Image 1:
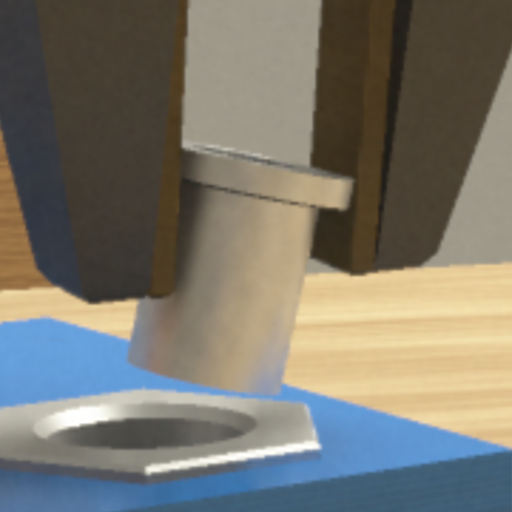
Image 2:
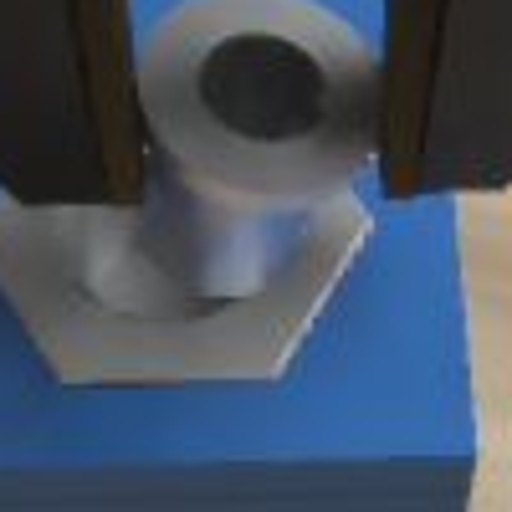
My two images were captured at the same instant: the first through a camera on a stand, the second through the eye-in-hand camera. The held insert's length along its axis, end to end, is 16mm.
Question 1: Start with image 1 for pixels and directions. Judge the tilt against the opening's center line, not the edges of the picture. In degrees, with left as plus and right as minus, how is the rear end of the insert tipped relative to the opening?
-12.6°
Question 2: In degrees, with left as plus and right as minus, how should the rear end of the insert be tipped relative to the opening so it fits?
+12.6°
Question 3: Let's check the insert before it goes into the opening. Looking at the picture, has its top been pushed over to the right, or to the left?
Right
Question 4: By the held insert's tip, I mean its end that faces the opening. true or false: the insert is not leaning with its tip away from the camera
true
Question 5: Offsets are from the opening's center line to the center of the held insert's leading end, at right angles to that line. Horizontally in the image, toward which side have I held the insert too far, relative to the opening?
The right.
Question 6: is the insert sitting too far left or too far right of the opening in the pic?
too far right
